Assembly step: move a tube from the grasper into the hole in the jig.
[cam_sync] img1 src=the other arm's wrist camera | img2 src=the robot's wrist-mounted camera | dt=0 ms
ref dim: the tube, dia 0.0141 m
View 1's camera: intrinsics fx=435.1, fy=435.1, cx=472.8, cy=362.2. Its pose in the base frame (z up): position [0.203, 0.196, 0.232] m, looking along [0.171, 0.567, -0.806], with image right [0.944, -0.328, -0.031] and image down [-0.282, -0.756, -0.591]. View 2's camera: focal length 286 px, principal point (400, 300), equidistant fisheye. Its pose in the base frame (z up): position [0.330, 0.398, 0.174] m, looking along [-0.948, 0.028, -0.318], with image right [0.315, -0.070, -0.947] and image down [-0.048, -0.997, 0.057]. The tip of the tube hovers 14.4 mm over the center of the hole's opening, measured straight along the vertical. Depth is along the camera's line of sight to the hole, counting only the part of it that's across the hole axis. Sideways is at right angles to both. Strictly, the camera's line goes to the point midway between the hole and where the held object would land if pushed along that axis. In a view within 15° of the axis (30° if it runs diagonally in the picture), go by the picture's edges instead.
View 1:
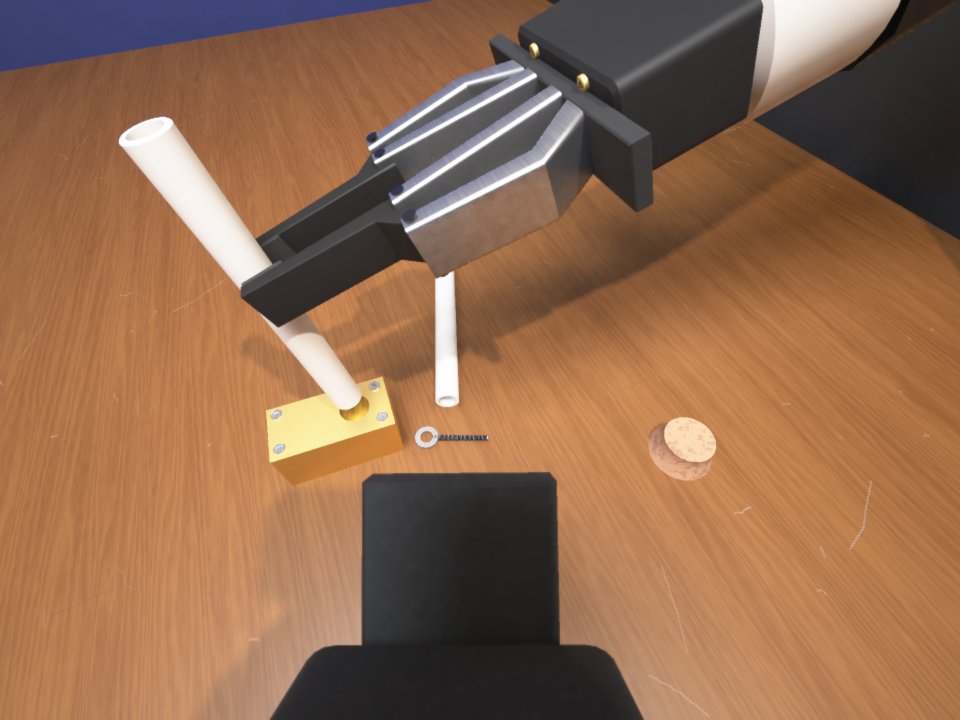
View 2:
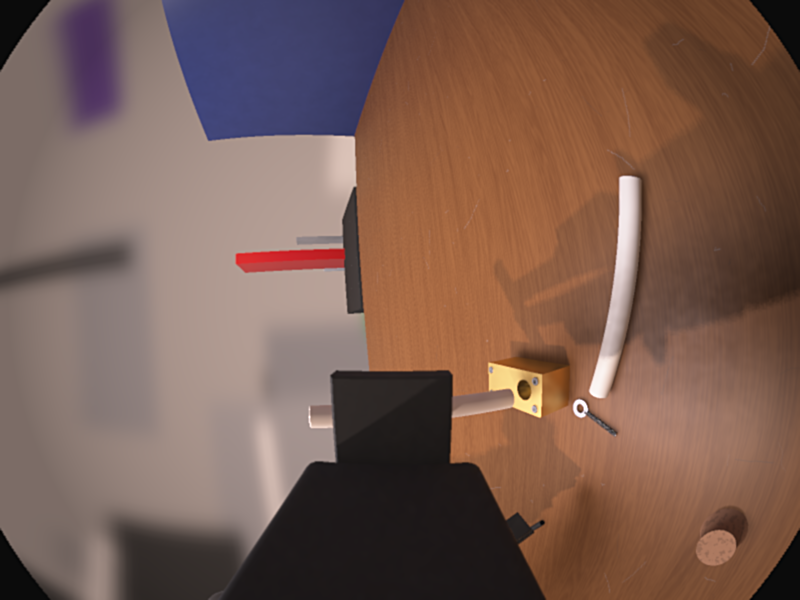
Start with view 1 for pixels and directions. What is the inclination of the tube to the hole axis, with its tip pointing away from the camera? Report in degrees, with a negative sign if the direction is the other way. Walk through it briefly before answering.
If it were straight, the tube would be seen about 36° from end-on
It's seen about 41° from end-on
Its tail end leans 41 - 36 = 5° away from the camera, so its tip points towards the camera
Answer: -5

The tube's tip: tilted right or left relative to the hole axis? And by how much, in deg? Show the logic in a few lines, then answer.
Tip at (348, 397)
50 mm back along its center line: (300, 334)
If it were straight, that would be at (316, 333)
The difference has a component of 14.9 px left
At about 2.53 px/mm, that's 14.9 / 2.53 = 5.9 mm
Its tail end leans asin(5.9 / 50) = 7° that way, so its tip points right
Answer: Right, 7 degrees

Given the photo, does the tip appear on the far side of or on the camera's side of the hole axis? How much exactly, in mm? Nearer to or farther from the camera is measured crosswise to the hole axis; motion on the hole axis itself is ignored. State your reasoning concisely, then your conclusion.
View 1: tip at (348, 397), hole at (354, 407)
View 2: tip at (509, 397), hole at (524, 390)
Let g be the gap along the axis, d the offset away from view 1's camera, and s the offset to the right in view 1
s ≈ -0.5 mm
In view 1 it looks 6.1 mm out along the axis: 0.57 g + 0.82 d = 6.1
In view 2 it looks 11.6 mm out along the axis: 0.76 g - 0.13 d - 0.63 s = 11.6
Solving: g = 14.4 mm, d = -2.6 mm
Answer: Camera's side, 2.6 mm
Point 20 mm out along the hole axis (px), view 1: (344, 387)
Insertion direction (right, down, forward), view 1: [0.03, 0.59, 0.81]
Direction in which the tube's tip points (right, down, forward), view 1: [0.17, 0.59, 0.79]
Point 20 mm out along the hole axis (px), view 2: (503, 396)
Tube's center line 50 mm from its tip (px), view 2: (443, 408)
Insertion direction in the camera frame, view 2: [0.95, -0.06, 0.32]
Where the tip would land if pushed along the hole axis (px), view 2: (523, 393)
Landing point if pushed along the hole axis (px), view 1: (355, 411)
